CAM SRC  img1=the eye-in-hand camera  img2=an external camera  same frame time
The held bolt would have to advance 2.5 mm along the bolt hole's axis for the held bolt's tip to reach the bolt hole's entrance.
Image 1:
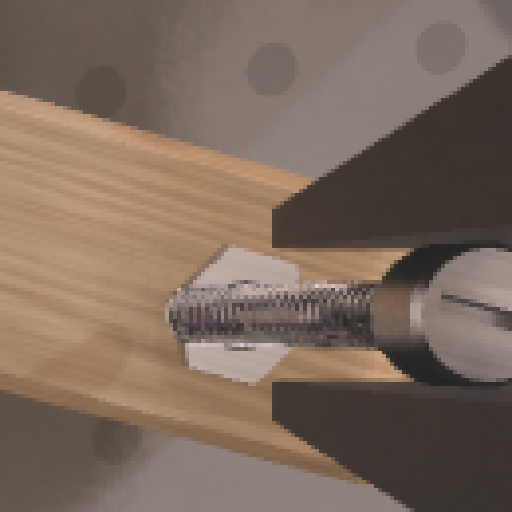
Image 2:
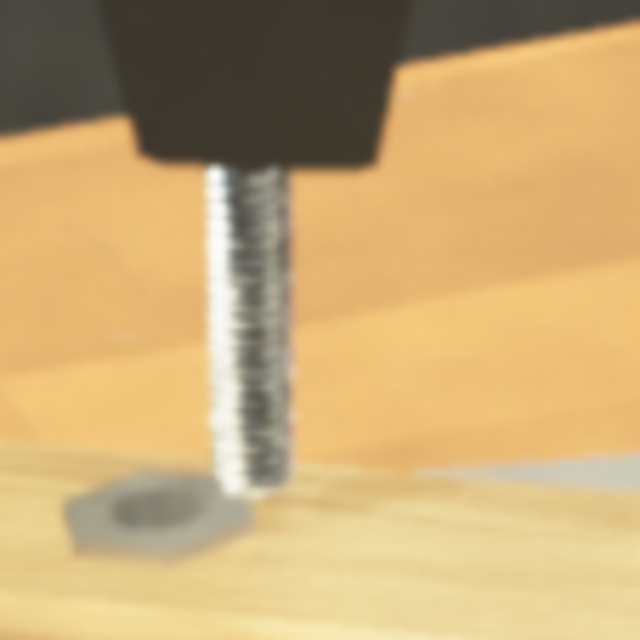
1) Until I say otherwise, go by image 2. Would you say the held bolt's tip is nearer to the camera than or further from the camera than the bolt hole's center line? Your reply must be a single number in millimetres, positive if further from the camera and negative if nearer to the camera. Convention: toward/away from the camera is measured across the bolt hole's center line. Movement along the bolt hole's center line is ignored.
-1.6
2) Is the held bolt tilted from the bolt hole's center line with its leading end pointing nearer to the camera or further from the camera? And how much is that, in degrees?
10° further
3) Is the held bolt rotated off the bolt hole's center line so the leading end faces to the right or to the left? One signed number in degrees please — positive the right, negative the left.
-3
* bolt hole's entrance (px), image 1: (243, 315)
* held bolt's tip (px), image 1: (191, 315)
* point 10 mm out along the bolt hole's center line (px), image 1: (306, 332)
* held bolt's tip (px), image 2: (252, 477)
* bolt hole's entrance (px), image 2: (157, 509)
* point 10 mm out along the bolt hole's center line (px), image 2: (145, 382)
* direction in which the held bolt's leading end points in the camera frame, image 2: [0.04, 0.86, 0.51]
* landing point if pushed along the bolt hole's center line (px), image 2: (255, 509)
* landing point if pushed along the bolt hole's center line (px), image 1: (177, 311)
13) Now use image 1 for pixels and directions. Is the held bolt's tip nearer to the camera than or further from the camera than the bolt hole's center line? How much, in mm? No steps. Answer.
7.1 mm nearer
